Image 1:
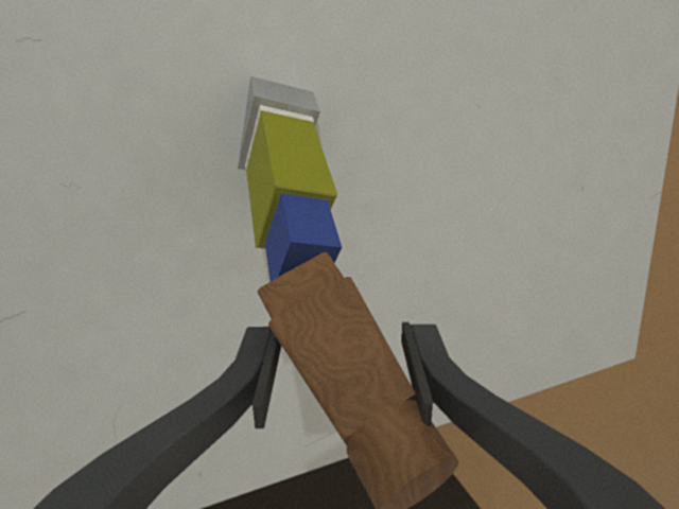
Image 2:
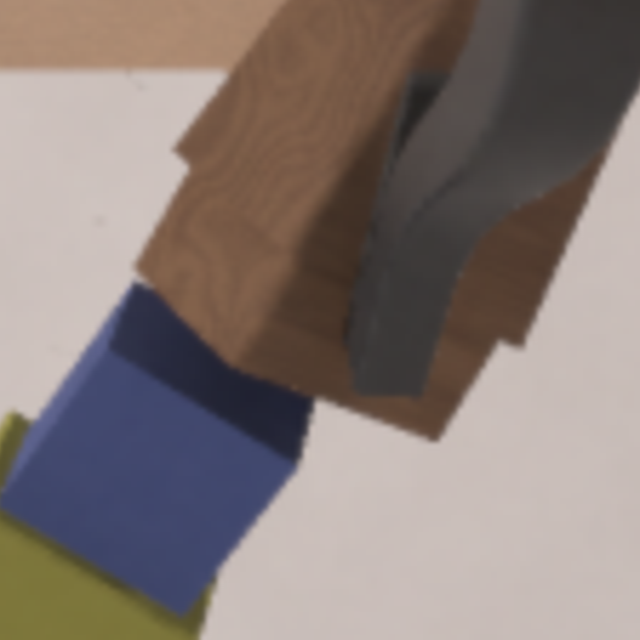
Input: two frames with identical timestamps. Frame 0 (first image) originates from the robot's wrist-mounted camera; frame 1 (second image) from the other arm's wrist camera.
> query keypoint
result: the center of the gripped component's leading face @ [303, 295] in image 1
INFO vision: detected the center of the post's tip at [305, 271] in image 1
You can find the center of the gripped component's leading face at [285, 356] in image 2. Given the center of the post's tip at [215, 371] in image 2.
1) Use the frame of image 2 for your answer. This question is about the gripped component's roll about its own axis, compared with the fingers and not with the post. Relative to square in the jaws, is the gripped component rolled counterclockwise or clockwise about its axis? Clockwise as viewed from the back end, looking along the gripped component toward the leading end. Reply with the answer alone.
Counterclockwise
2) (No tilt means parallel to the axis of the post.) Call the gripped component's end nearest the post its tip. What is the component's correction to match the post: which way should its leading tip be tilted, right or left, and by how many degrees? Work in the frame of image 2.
Left, 6 degrees
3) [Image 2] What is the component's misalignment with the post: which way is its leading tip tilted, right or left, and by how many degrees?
Right, 6 degrees
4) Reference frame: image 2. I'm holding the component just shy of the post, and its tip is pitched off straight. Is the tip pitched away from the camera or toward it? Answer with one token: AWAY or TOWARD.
TOWARD
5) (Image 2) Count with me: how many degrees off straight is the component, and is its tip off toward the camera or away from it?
15 degrees, toward the camera.
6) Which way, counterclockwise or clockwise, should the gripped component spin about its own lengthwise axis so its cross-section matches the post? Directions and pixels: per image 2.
Clockwise
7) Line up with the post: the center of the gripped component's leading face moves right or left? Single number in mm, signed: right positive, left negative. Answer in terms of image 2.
-4.9
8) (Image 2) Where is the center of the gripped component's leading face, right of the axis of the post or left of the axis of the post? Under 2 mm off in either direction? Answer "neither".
Right
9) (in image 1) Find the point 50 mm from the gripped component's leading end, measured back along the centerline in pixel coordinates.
[390, 440]
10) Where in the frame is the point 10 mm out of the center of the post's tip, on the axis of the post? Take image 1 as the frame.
[311, 295]
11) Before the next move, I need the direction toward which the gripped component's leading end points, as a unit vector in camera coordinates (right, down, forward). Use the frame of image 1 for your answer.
[-0.47, -0.66, 0.58]
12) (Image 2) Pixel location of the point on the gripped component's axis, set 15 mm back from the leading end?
[359, 232]
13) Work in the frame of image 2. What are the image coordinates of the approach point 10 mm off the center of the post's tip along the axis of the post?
[266, 302]
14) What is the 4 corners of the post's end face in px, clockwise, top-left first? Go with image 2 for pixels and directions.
[134, 278], [317, 392], [298, 467], [106, 348]
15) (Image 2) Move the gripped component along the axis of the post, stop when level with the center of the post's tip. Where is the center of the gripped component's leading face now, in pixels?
[255, 397]
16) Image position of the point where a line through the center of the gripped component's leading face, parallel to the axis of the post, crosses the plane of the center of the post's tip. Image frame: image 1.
[300, 281]
